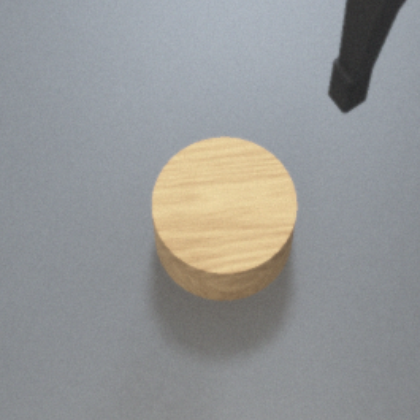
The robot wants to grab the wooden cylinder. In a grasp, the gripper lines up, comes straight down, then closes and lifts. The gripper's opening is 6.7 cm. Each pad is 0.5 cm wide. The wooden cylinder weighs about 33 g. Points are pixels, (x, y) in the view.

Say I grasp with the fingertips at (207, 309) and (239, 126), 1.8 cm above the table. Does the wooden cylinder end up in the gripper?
Yes.
